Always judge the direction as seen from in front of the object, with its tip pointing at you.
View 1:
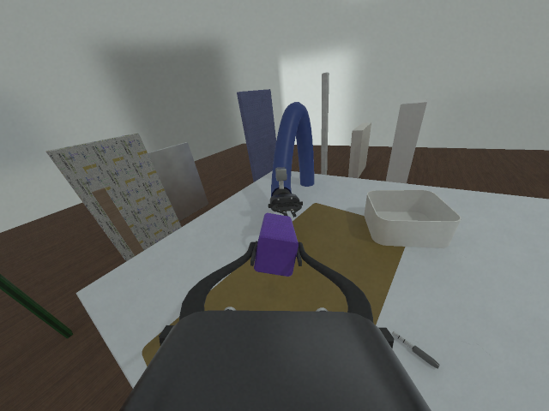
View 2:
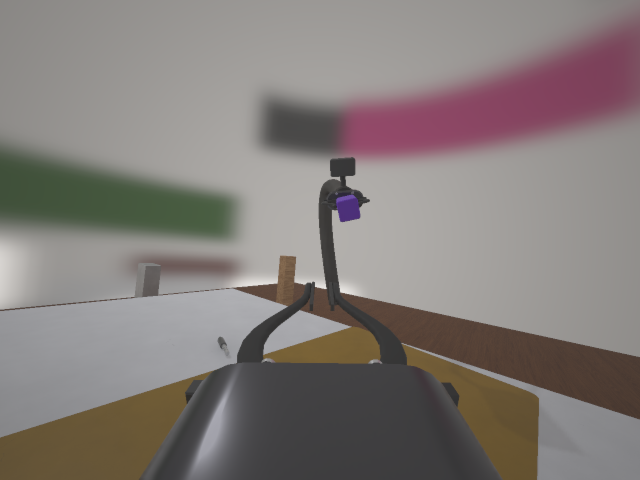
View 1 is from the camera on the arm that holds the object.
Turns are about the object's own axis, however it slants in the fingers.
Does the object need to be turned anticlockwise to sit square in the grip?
no
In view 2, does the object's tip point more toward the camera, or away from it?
toward
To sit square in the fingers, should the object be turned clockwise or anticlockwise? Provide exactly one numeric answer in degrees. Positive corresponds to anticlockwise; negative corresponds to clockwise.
-9
